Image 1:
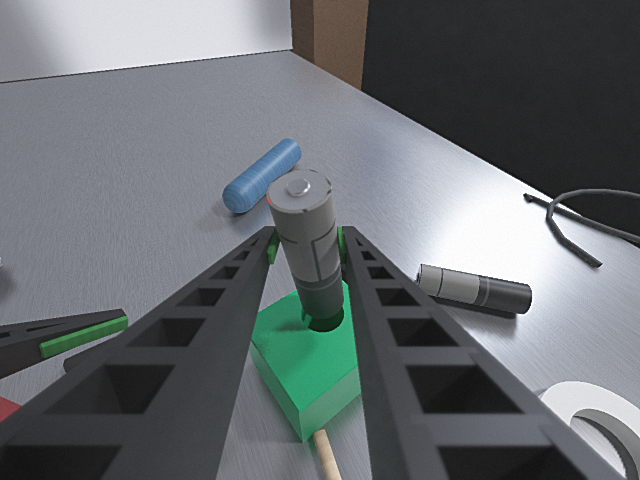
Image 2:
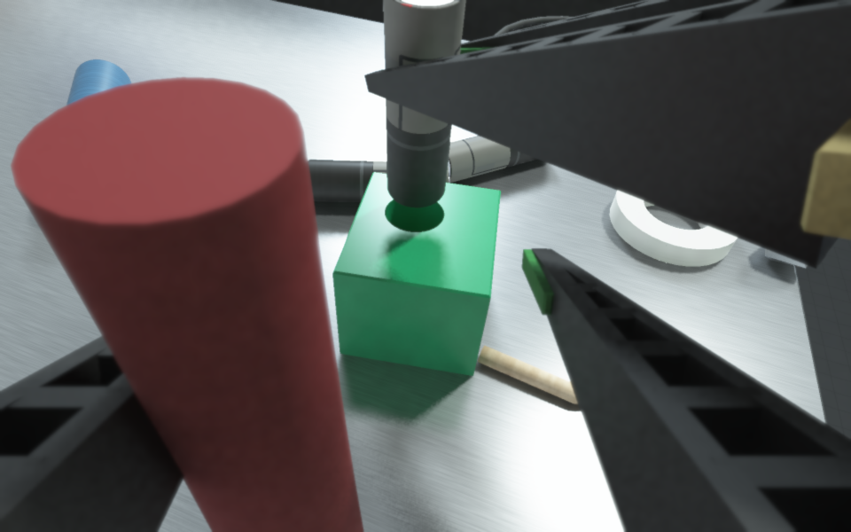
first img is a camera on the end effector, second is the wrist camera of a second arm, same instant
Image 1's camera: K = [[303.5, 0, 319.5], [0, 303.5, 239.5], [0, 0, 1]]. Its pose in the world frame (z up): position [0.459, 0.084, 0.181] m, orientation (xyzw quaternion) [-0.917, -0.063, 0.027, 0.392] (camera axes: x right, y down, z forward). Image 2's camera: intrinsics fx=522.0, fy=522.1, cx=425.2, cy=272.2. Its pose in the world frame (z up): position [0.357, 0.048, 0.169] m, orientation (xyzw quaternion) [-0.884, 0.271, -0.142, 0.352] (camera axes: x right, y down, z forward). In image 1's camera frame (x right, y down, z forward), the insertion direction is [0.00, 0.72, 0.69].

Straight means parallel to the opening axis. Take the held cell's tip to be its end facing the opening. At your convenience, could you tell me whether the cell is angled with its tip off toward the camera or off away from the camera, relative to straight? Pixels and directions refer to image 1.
Away

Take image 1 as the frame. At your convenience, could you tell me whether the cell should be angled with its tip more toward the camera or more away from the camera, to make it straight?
Toward
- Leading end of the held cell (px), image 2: (416, 186)
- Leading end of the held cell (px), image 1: (322, 299)
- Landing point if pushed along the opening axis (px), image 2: (414, 212)

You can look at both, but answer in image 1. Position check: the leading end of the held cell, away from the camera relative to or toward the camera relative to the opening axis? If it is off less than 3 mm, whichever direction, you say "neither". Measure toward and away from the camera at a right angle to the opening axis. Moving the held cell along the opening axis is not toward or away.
neither

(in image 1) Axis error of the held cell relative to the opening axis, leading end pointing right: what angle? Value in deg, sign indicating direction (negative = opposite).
6
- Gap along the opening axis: 11.8 mm

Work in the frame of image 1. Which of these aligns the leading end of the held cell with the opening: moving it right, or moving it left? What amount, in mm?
0.0 mm

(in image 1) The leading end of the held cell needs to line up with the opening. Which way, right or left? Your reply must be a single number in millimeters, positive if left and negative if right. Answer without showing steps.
0.0
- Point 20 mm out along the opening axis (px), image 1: (322, 289)
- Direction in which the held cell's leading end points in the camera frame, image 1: [0.11, 0.64, 0.76]
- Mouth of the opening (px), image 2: (414, 212)
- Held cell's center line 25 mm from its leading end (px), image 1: (316, 270)
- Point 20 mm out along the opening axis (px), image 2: (417, 167)
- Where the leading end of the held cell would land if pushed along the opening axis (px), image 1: (322, 312)
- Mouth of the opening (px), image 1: (322, 312)
